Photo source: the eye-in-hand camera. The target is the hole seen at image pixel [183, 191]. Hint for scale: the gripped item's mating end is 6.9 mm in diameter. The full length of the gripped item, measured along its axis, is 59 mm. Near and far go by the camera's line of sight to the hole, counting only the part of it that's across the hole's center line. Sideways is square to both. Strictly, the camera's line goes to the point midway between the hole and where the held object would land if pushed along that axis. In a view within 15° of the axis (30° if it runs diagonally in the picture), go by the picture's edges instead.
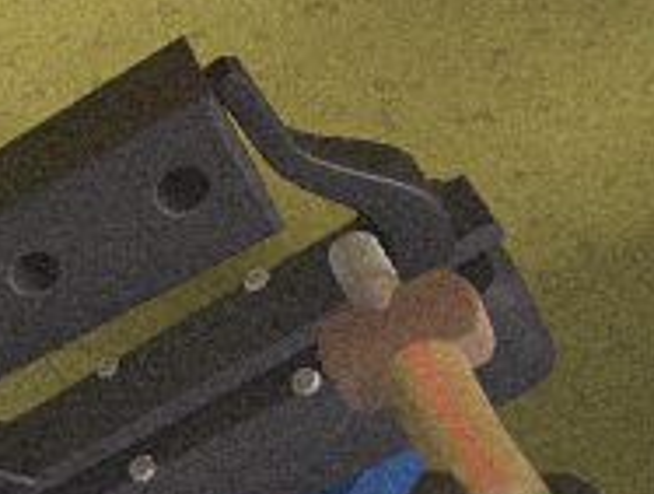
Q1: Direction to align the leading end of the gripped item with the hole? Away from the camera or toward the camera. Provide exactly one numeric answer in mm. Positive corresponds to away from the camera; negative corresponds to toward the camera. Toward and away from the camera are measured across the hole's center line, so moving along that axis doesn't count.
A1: -20
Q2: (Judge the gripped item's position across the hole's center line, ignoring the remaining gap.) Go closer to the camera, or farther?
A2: Closer.
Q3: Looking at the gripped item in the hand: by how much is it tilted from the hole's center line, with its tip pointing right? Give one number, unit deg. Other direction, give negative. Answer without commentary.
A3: 0
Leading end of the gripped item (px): (352, 251)
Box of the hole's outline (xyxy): [156, 168, 209, 214]
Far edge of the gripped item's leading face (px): (359, 268)
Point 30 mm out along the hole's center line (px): (237, 333)
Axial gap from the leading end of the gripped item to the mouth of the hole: 3 mm
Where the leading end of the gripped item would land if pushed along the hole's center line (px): (345, 240)
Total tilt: 0 deg
